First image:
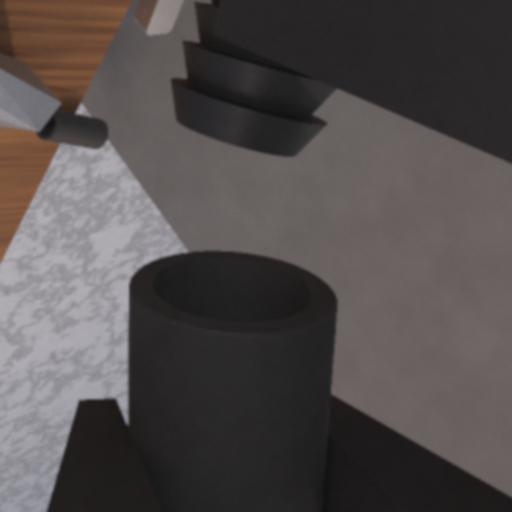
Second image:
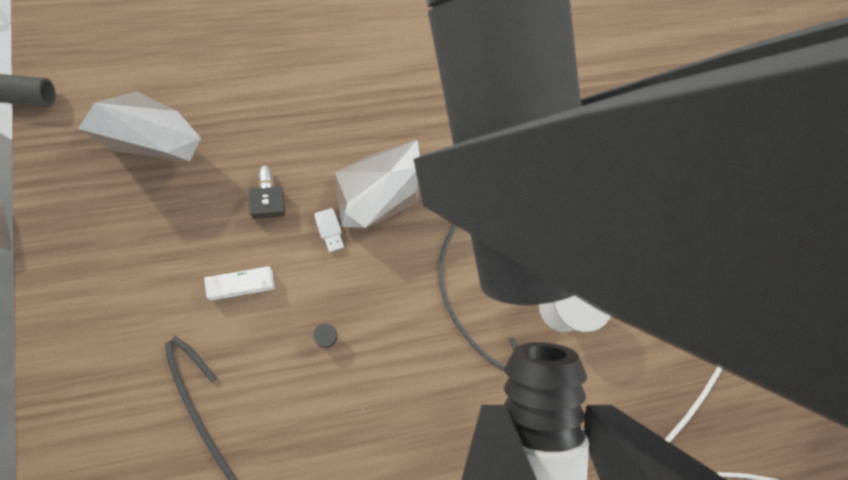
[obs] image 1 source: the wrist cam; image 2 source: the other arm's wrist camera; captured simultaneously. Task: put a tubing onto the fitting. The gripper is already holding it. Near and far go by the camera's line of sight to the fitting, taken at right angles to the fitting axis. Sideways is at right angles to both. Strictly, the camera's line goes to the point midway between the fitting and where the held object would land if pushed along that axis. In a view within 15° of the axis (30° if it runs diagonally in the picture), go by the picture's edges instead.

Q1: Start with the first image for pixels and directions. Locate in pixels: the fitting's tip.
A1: [235, 136]
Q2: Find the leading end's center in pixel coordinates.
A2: [230, 287]
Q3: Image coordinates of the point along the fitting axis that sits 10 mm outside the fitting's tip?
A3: [207, 222]
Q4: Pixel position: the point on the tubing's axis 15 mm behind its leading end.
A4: [225, 406]
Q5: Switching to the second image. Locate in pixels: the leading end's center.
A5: [537, 277]
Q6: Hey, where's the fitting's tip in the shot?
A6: [545, 353]
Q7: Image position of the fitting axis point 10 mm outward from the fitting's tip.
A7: [547, 305]
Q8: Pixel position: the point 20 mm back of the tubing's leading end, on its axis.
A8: [522, 177]
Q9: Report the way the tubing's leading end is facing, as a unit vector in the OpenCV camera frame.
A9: [0.21, 0.92, 0.33]
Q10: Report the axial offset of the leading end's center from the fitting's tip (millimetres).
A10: 16.5
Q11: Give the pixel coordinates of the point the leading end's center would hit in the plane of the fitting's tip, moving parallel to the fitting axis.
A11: [534, 359]
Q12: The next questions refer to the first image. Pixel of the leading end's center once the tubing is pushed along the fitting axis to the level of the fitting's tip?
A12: [277, 147]
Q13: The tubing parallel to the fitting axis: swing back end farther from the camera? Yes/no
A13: no
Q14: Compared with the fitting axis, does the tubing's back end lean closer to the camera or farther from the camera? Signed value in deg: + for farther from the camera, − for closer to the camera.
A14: 6
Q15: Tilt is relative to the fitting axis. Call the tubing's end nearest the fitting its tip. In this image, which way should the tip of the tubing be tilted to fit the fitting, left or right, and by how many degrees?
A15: Right, 15 degrees
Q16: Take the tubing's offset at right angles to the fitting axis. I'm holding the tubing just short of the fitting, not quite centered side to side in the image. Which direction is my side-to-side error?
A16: Rightward.
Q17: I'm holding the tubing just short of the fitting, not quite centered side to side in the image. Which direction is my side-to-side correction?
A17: Leftward.
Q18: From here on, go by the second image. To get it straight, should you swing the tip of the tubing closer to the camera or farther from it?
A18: closer
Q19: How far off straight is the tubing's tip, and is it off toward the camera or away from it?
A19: 13°, away from the camera
